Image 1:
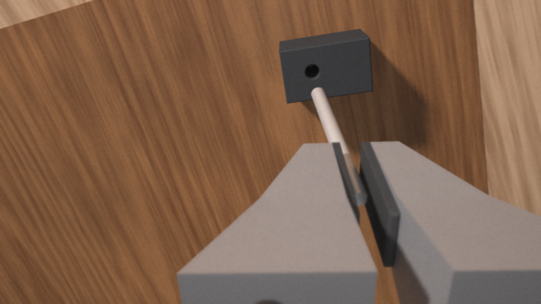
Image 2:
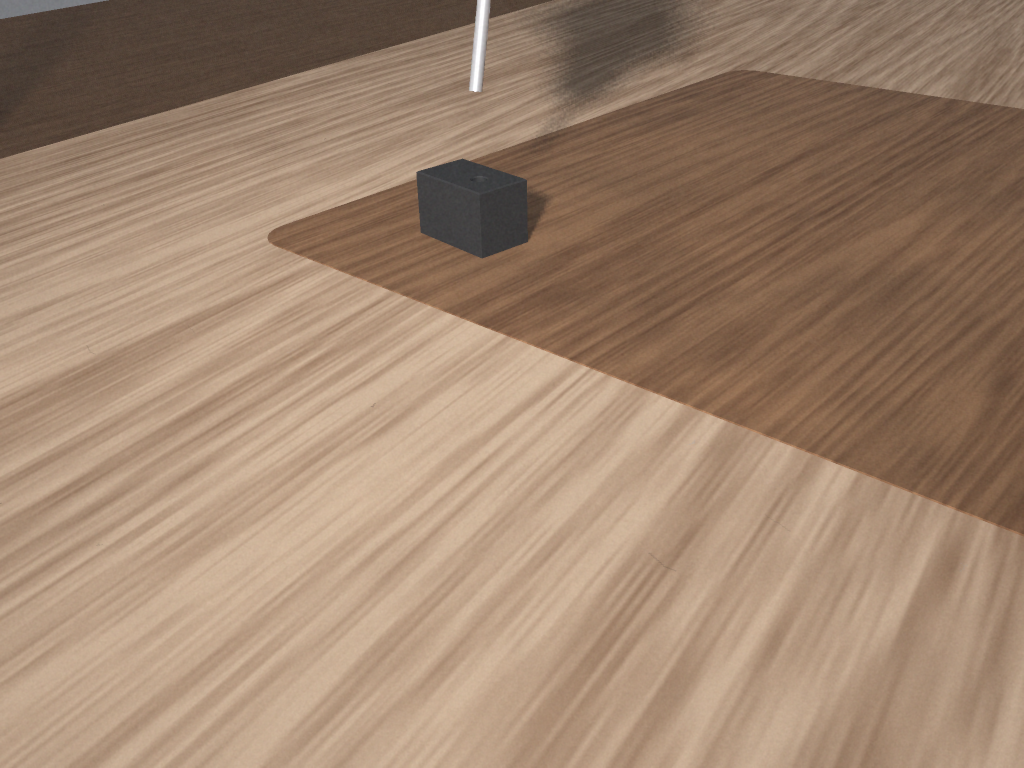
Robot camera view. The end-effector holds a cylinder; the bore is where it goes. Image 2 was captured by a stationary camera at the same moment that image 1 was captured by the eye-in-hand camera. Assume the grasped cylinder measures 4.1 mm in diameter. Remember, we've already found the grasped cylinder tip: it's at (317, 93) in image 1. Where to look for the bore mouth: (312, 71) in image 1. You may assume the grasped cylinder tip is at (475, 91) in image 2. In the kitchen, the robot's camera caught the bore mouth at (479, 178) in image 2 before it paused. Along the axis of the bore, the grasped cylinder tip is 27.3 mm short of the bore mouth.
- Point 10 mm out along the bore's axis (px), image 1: (314, 78)
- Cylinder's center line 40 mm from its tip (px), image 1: (352, 182)
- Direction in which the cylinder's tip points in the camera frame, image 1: [-0.11, -0.62, 0.78]
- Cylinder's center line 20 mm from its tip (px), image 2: (482, 21)
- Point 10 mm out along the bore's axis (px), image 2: (477, 147)
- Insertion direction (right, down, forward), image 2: [0.02, 0.87, 0.50]
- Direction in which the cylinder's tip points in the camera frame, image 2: [-0.11, 0.96, 0.26]
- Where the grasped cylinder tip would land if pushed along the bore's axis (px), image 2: (479, 179)
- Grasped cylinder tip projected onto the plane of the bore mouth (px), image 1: (312, 71)
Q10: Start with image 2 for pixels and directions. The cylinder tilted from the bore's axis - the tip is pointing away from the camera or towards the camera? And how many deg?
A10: Towards, 14.3°
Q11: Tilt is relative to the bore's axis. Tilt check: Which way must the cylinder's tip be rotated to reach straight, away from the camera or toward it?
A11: The tip must be rotated 14.3° away from the camera.
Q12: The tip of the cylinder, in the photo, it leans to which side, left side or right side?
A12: left
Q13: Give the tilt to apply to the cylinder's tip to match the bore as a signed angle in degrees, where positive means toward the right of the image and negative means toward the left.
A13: +8.1°
